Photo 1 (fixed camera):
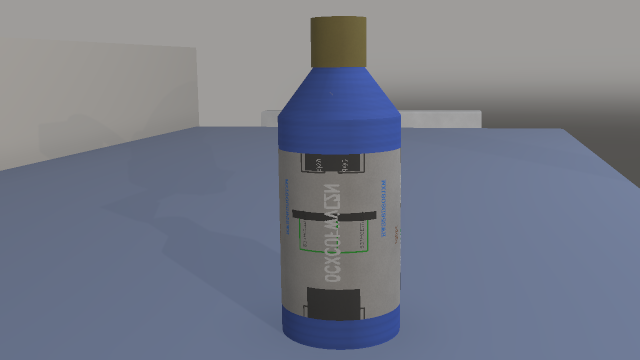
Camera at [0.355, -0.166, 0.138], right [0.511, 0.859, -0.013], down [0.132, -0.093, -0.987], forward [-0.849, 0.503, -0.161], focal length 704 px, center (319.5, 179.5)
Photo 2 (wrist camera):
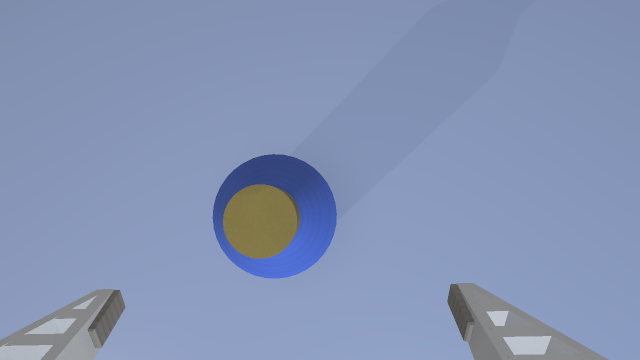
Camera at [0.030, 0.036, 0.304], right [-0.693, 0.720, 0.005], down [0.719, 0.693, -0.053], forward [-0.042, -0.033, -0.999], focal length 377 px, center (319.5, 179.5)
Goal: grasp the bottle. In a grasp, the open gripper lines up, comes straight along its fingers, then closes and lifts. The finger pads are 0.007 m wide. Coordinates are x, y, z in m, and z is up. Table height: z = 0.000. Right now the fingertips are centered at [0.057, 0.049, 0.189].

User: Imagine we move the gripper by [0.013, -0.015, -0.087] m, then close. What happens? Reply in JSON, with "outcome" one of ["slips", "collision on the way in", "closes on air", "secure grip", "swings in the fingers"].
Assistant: {"outcome": "slips"}

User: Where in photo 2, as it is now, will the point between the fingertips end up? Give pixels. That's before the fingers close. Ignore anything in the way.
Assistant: [261, 251]

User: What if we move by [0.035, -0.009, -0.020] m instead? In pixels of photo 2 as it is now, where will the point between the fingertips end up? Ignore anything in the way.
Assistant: [203, 336]

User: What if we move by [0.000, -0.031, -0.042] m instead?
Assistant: [240, 216]

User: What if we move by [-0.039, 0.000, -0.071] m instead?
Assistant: [353, 200]
